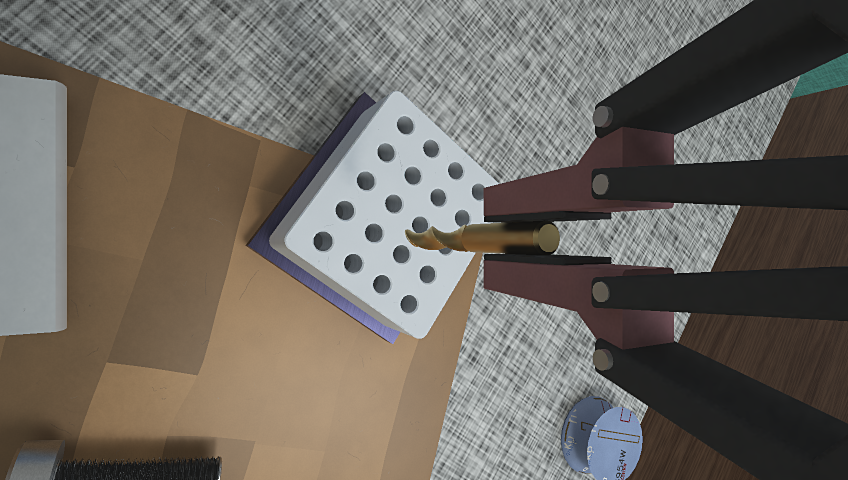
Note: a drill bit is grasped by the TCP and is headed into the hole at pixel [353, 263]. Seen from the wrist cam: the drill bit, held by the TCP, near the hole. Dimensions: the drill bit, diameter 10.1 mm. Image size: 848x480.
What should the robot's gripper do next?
Shift the drill bit 0.014 m toward the bottom of the picture and 0.001 m nearer to the camera. Then guide it straight in.
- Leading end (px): [412, 238]
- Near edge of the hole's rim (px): [344, 263]
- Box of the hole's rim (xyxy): [344, 253, 362, 272]
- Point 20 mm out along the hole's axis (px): [365, 264]
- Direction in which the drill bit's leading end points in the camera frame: [-0.45, 0.00, 0.89]
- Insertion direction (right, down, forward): [-0.45, 0.01, 0.89]
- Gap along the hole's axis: 0.078 m
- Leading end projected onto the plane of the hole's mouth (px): [356, 239]
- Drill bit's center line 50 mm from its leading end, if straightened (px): [471, 236]
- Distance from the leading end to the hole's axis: 0.014 m
